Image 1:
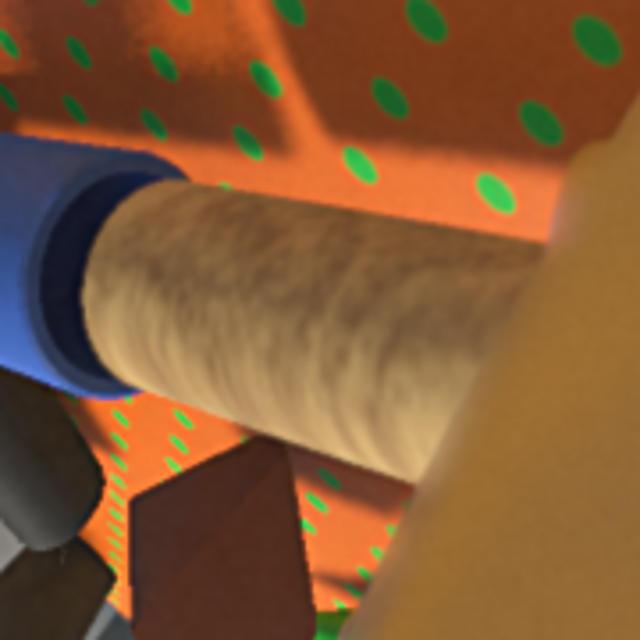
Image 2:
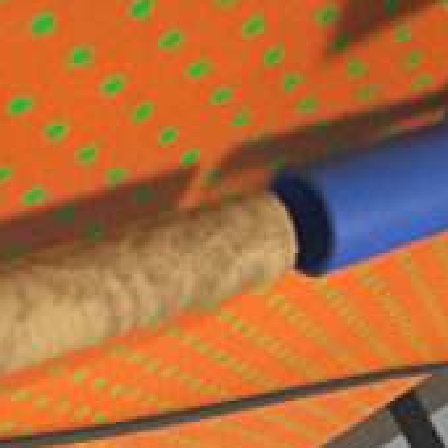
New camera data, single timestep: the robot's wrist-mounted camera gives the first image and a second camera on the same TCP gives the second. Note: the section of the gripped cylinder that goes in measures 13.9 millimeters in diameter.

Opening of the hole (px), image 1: (124, 276)
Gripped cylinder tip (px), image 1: (169, 285)
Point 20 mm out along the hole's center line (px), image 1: (286, 317)
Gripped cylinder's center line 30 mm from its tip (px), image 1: (464, 360)
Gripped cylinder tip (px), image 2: (266, 232)
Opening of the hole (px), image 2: (298, 222)
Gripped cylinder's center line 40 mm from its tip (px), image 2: (26, 311)
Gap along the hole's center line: 6.2 mm
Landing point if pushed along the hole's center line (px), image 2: (298, 222)
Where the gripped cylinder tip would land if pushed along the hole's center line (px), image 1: (124, 274)

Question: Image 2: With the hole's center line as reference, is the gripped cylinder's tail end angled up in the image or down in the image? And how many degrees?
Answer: 0°

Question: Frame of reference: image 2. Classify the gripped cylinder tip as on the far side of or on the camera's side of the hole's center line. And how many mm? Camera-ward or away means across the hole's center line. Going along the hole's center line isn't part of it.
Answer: Far side, 0.1 mm

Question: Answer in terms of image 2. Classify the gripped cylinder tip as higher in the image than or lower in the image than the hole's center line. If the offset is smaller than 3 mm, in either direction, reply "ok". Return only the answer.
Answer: ok
